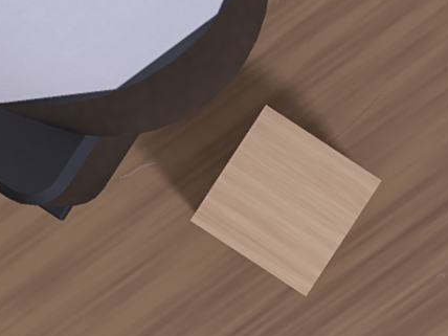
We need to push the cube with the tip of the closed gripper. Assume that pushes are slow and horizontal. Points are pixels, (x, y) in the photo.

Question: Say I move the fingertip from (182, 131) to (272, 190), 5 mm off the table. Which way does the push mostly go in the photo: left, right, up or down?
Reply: right

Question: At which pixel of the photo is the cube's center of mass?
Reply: (285, 201)

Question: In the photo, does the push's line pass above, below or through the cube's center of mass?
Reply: Through it

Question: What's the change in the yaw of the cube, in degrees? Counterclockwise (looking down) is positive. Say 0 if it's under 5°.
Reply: 0
